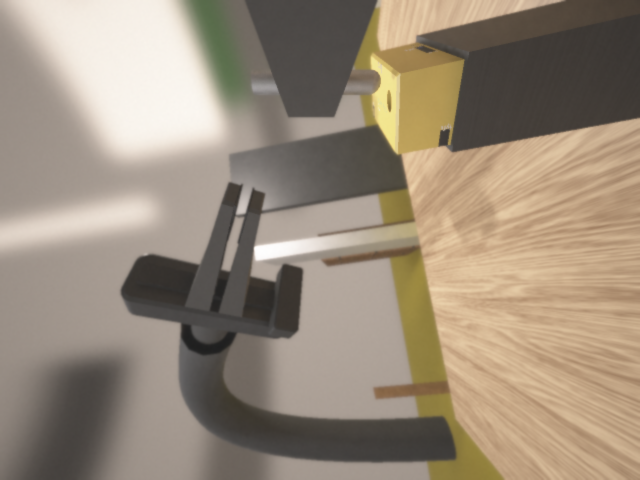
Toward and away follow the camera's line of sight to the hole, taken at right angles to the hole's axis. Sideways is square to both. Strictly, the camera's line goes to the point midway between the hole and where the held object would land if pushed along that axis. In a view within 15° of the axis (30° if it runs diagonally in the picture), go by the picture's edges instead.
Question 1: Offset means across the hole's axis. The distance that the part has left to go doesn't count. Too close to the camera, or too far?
Too close.
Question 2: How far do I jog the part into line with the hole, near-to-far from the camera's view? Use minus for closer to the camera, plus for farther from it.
+10.9 mm
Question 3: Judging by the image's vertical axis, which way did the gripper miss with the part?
Up
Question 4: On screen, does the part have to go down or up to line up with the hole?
Down
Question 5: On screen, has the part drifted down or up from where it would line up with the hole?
Up
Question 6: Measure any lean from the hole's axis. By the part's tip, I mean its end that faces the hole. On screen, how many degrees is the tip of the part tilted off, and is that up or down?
10.8°, down
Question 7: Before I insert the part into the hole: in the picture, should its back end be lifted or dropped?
Dropped
